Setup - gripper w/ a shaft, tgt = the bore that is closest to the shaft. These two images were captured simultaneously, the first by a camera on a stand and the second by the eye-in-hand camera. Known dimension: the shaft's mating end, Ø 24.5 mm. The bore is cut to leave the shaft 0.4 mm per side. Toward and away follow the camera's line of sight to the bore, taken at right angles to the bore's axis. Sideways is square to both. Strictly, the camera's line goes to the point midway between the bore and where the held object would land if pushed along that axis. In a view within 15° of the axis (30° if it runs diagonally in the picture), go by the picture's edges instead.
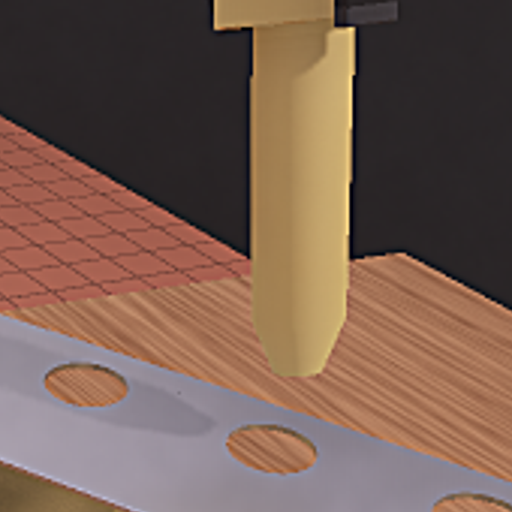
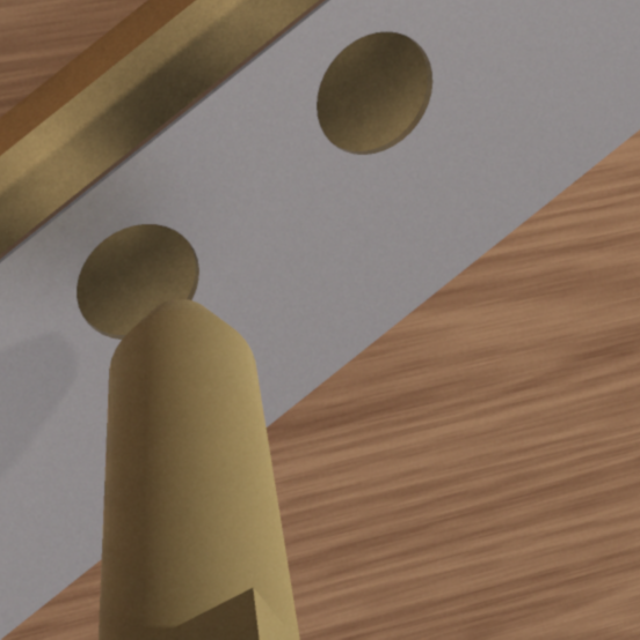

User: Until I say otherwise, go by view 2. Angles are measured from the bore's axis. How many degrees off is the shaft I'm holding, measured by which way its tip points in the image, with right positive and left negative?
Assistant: 16°
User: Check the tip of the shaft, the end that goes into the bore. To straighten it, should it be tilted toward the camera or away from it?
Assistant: Toward the camera
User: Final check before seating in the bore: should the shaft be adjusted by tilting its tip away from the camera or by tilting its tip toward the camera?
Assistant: It should be adjusted by tilting its tip 11° toward the camera.
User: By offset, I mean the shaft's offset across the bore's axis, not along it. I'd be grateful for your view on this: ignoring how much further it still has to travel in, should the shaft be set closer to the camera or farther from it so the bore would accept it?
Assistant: farther
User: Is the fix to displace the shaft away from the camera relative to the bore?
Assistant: Yes
